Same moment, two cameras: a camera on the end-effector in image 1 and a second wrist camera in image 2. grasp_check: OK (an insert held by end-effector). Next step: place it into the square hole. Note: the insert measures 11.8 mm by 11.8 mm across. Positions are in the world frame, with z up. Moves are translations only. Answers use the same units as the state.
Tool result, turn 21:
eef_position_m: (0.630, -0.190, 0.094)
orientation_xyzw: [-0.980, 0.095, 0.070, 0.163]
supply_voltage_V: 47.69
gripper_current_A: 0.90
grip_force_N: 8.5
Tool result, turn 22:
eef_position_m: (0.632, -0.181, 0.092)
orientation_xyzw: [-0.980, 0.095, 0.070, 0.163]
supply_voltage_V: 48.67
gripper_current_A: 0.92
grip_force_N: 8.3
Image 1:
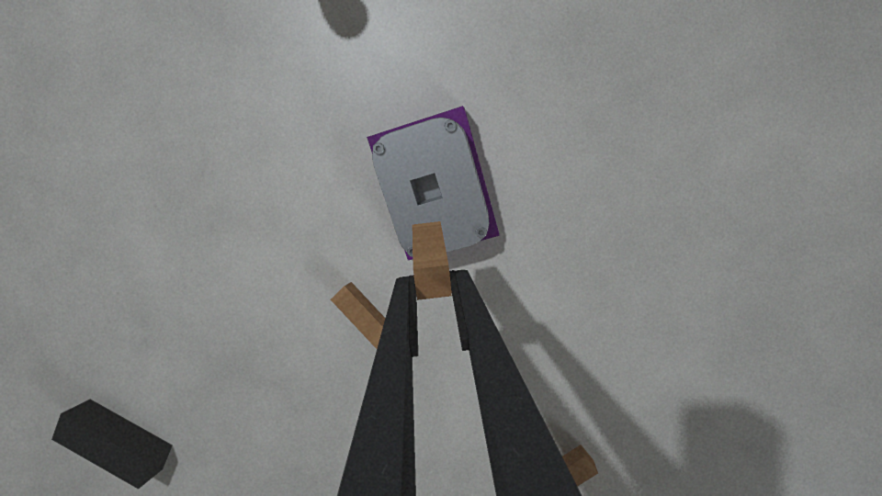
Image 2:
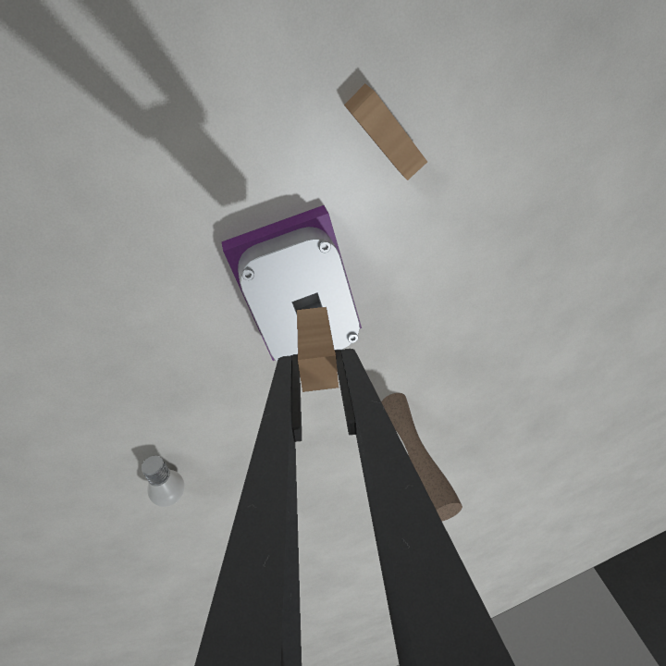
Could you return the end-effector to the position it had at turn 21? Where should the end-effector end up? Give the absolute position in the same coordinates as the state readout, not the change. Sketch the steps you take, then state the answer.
Now at (0.632, -0.181, 0.092)
Move by (-0.002, -0.009, 0.002)
x: 0.632 - 0.002 = 0.630
y: -0.181 - 0.009 = -0.190
z: 0.092 + 0.002 = 0.094
=> (0.630, -0.190, 0.094)

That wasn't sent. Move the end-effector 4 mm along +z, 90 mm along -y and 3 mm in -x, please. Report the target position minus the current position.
(-0.003, -0.090, 0.004)

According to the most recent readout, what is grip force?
8.3 N
